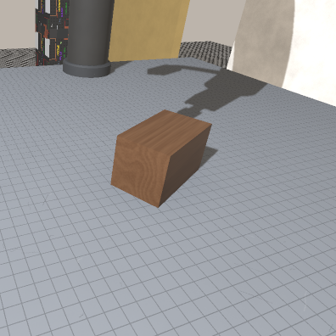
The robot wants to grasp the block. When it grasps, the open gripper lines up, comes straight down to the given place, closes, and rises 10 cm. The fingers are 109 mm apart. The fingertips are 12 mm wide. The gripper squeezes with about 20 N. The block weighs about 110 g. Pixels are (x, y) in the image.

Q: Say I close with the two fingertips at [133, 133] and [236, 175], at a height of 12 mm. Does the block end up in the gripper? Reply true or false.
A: true
